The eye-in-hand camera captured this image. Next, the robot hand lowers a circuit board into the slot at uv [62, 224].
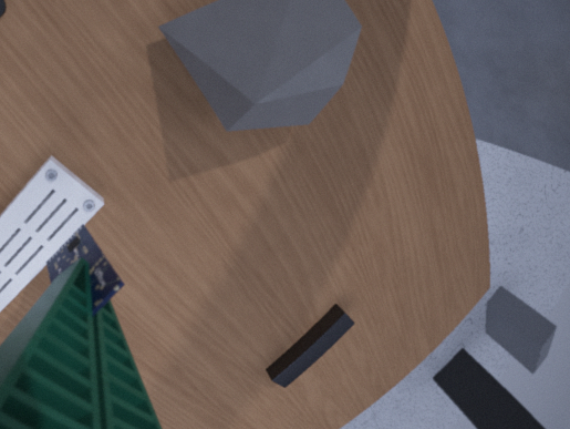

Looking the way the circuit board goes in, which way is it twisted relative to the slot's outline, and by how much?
Clockwise, 4°
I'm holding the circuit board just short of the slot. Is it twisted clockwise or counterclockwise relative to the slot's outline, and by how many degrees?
Clockwise, 4 degrees.
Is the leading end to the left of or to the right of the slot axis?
right
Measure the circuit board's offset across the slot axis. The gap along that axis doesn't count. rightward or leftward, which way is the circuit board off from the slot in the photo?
rightward
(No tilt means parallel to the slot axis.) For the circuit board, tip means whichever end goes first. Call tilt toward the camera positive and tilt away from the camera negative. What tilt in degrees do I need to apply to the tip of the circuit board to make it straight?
+11°
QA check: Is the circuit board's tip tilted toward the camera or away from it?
The tip is tilted 11° away from the camera.
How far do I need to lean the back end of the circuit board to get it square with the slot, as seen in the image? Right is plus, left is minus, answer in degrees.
-8°
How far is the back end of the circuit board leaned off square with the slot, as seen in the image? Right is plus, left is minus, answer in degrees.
8°
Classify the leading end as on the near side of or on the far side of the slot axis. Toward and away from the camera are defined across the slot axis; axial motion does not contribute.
near side
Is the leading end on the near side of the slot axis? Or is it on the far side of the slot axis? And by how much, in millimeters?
3.9 mm to the near side
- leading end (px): [65, 244]
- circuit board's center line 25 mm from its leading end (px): [73, 263]
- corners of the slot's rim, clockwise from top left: [76, 207], [79, 209], [49, 241], [46, 239]
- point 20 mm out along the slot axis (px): [60, 242]
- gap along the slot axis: 28.5 mm
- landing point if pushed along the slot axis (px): [67, 218]
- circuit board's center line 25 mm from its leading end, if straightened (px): [63, 273]
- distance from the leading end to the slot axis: 4.5 mm
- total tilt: 13 degrees
